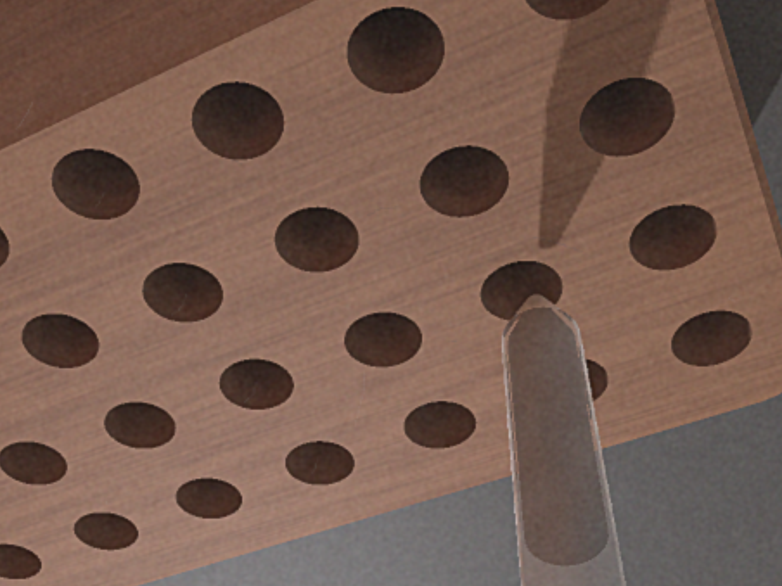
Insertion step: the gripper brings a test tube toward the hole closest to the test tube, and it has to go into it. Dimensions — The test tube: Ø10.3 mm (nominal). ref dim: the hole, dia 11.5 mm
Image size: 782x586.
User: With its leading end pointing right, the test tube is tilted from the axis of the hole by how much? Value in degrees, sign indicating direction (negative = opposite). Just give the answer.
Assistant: 2
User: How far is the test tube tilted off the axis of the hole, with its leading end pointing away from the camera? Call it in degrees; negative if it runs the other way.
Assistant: 11
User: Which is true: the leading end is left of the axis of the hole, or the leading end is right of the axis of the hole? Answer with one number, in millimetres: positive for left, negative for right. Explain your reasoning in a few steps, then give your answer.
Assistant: Leading end at (536, 302), hole at (521, 291)
Gap along the axis ≈ 3.4 mm
Pushed straight in, it lands at (533, 285)
Its miss has a component of 12.5 px right
Scale that way ≈ 7.29 px/mm
Offset = 12.5 / 7.29 = 1.7 mm
So: -1.7
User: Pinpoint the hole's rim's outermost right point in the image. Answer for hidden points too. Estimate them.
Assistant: (562, 284)
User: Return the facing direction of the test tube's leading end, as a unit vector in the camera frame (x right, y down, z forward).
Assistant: [0.10, -0.59, 0.80]
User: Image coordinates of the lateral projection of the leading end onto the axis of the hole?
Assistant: (524, 308)
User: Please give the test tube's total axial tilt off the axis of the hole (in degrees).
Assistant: 11 degrees
